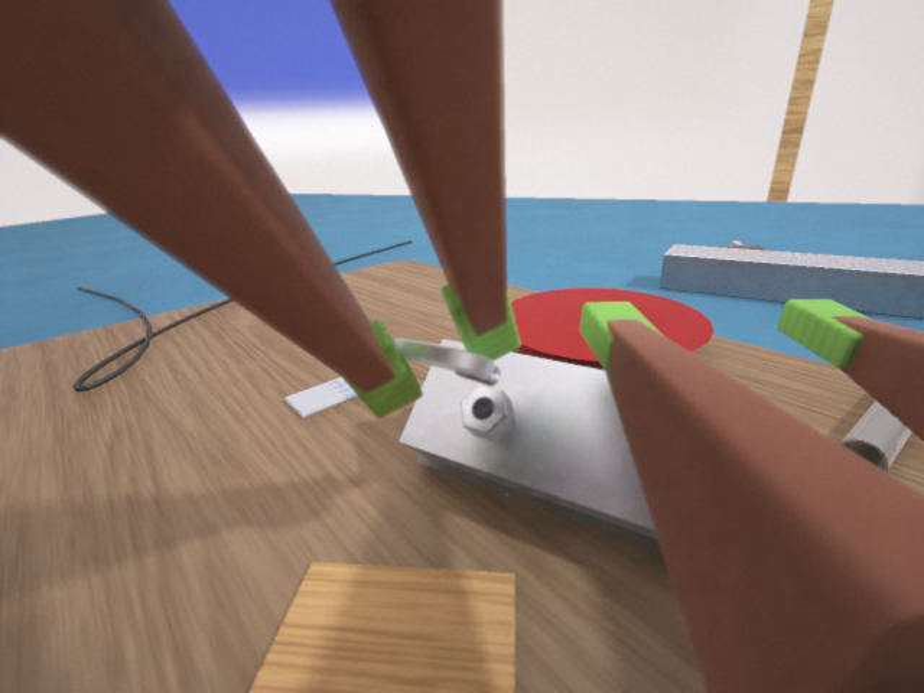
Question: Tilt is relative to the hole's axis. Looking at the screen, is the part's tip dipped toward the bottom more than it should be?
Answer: No
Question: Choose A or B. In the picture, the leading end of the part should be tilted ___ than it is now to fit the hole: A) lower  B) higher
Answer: A
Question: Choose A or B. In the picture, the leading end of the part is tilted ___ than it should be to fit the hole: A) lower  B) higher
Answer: B
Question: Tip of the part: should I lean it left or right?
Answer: Left.
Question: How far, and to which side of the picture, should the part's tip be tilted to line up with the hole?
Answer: 13° to the left
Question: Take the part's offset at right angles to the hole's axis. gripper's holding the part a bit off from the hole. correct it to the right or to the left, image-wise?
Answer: to the left
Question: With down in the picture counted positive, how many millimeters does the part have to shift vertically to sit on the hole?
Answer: 5.4 mm
